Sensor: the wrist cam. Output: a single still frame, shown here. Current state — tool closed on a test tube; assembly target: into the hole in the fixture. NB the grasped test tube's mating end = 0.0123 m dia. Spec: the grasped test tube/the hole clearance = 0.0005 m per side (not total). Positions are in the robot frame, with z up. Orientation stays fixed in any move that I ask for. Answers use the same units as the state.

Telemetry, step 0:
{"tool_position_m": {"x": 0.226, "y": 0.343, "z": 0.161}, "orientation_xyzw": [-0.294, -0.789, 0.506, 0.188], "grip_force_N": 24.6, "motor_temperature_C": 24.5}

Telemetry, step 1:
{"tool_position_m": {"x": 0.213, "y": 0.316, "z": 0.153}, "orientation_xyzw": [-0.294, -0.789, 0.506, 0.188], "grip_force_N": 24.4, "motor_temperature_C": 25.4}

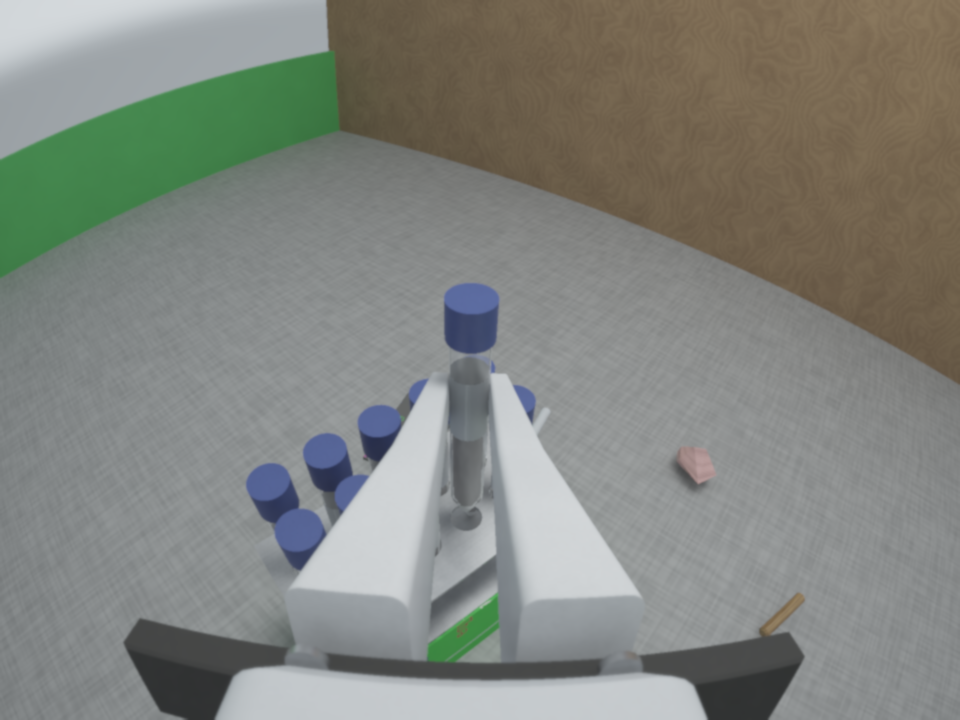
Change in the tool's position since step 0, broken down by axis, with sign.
{"x": -0.013, "y": -0.027, "z": -0.008}
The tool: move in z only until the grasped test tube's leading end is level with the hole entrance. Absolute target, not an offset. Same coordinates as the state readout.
{"x": 0.213, "y": 0.316, "z": 0.146}
